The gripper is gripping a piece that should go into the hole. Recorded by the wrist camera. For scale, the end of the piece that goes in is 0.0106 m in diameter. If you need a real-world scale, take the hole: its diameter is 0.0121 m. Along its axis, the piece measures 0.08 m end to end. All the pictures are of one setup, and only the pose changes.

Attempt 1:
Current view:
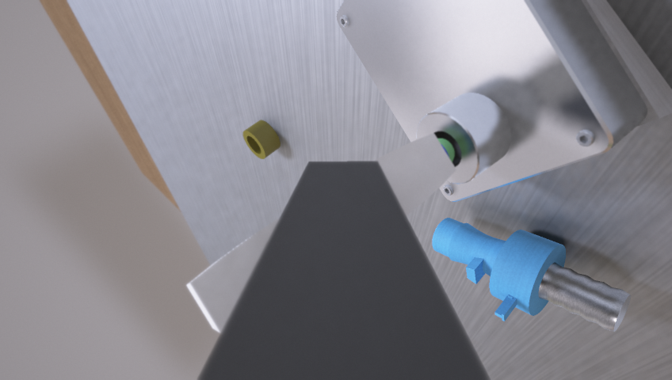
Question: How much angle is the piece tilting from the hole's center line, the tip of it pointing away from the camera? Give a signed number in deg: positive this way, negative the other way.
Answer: 0
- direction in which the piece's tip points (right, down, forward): [0.77, -0.47, 0.43]
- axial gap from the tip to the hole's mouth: 0.2 mm

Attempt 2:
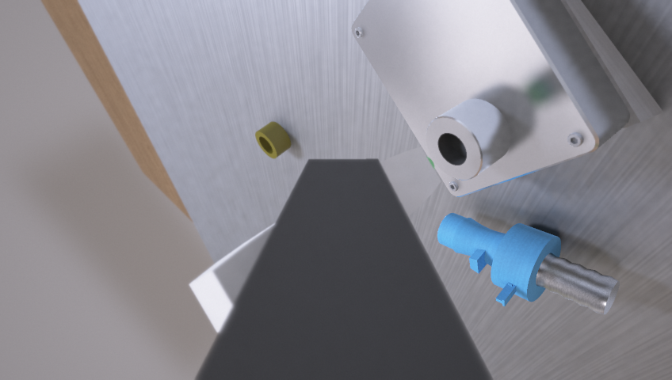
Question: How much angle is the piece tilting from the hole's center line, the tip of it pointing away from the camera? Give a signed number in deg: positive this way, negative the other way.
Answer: 15
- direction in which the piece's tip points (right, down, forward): [0.66, -0.38, 0.65]
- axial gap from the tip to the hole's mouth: 13.5 mm
